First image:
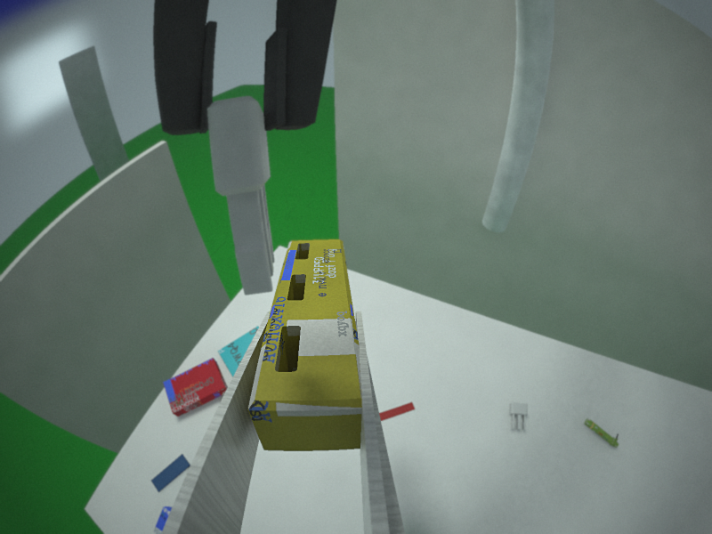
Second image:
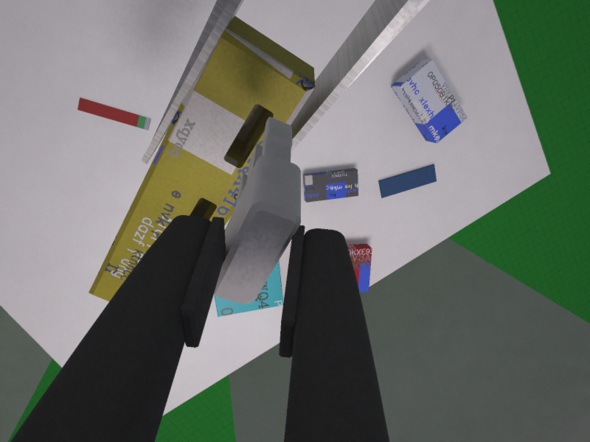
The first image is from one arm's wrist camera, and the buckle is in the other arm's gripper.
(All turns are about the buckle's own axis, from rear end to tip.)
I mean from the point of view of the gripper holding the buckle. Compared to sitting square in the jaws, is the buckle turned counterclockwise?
No

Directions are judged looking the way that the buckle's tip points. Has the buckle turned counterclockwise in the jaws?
No

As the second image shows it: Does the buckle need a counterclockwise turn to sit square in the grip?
Yes

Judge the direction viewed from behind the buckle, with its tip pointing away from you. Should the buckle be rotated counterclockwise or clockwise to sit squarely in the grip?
Counterclockwise
